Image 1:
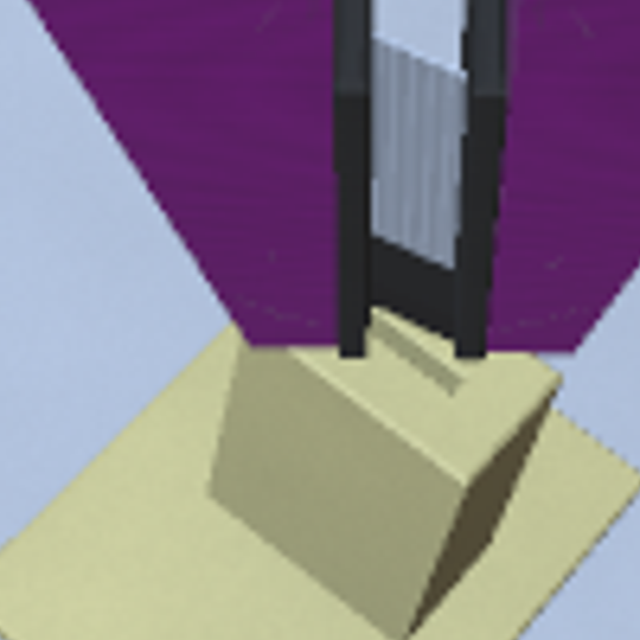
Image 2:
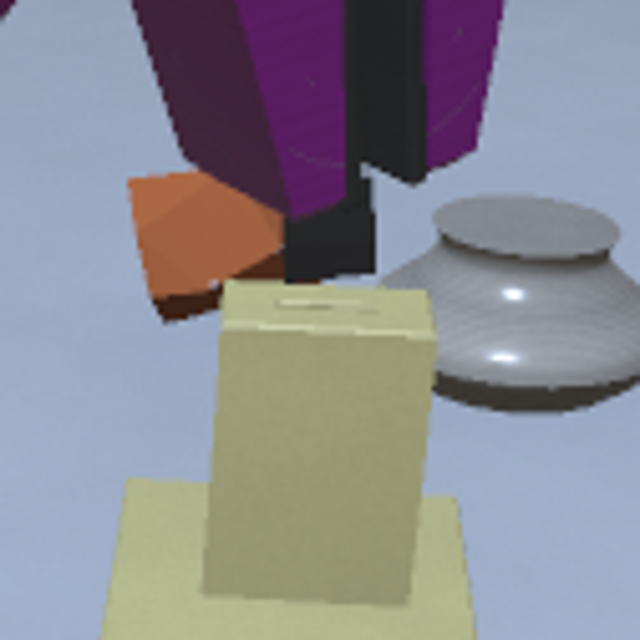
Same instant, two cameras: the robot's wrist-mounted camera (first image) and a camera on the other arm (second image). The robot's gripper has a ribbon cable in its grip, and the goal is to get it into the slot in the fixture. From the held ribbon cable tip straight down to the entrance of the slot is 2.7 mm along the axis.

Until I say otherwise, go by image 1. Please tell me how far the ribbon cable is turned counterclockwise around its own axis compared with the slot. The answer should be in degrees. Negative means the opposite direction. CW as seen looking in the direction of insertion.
9
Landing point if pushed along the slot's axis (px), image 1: (409, 340)
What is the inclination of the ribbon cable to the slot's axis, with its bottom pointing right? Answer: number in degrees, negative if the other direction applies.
8
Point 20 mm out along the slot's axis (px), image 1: (455, 193)
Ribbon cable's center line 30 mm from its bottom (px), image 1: (425, 87)
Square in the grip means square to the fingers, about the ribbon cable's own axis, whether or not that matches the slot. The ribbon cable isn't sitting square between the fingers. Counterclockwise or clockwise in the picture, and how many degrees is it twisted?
Clockwise, 27°
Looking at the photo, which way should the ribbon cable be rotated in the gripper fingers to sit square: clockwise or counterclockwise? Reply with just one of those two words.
counterclockwise
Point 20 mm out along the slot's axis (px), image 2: (341, 104)
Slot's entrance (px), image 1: (406, 344)
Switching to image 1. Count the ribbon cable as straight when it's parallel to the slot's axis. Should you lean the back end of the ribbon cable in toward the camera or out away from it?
away
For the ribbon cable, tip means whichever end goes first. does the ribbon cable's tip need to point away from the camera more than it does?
no
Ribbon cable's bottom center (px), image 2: (329, 277)
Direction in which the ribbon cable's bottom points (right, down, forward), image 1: [-0.01, 0.53, 0.85]
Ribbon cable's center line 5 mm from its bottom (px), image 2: (328, 230)
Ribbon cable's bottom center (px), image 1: (415, 321)
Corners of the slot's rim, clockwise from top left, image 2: (277, 300), (378, 305), (379, 311), (277, 305)
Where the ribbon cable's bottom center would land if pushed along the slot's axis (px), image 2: (328, 304)
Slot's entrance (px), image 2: (328, 305)
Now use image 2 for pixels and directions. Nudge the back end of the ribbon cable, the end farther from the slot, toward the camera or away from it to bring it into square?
Away from it
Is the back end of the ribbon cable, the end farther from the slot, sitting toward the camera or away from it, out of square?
Toward the camera
